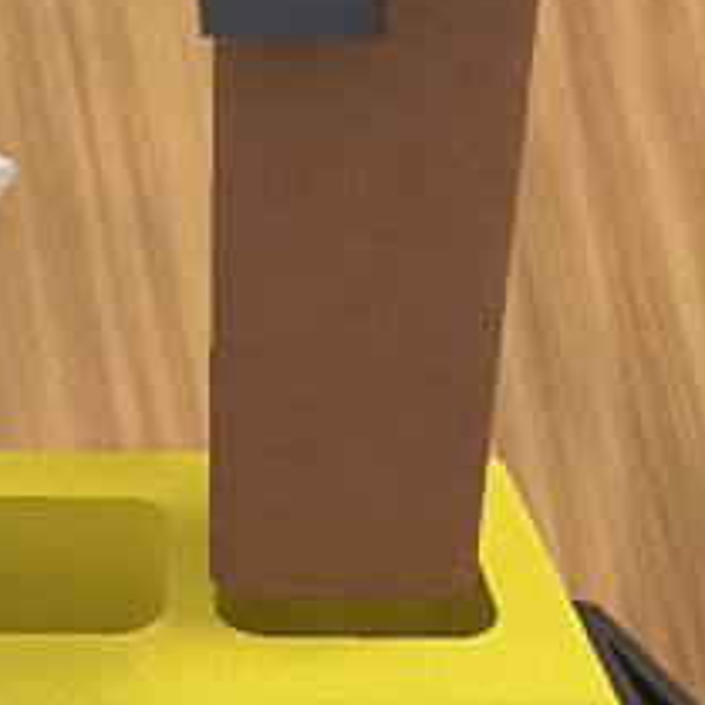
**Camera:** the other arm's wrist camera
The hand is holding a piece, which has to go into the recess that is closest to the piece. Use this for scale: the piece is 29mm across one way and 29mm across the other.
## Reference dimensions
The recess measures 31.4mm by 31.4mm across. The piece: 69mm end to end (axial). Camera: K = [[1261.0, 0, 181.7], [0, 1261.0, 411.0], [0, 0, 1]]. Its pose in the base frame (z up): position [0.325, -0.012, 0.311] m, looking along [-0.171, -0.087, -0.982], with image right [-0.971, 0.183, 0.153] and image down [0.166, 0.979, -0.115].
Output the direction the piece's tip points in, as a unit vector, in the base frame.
[0.08, 0.86, -0.50]

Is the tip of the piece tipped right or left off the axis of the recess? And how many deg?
0°

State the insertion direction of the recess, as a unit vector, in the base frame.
[0.09, 0.86, -0.50]
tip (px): (333,532)
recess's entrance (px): (346,562)
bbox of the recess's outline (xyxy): [213, 498, 509, 640]
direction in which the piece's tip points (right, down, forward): [0.00, 0.91, 0.41]
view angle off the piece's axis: 61°
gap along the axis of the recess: 4.1 mm
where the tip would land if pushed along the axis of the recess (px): (331,563)
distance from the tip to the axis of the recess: 1.9 mm
